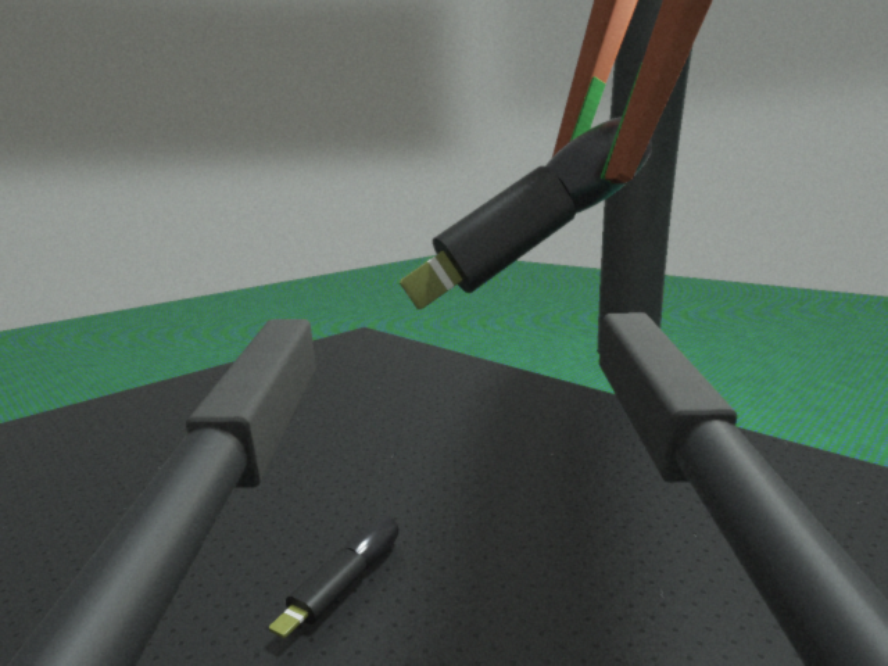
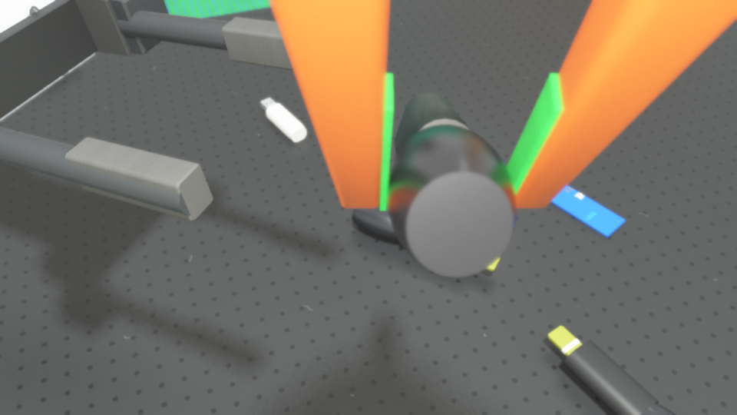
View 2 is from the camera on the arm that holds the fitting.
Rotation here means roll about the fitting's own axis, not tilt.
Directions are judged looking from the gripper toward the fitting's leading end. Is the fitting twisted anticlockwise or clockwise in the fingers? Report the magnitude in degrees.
clockwise, 18 deg

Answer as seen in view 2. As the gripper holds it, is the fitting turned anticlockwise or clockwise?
clockwise

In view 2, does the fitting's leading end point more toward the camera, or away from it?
away

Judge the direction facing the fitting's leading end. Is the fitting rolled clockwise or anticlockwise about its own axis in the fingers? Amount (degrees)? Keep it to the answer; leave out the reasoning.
anticlockwise, 18 deg
